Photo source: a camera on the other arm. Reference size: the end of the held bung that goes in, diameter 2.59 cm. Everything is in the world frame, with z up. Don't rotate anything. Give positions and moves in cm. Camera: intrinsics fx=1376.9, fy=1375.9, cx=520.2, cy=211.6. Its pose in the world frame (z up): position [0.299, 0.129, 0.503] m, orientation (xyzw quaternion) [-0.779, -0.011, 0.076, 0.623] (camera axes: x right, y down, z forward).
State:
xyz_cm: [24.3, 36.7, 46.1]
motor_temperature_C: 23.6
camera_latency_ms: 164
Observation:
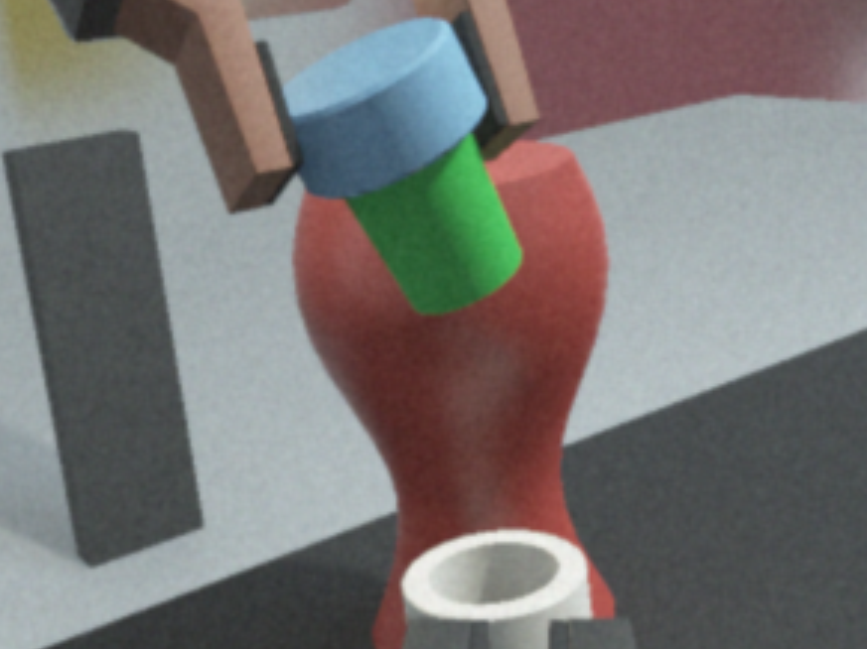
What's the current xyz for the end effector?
[24.3, 36.7, 46.1]
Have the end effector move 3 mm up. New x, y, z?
[24.3, 36.7, 46.4]
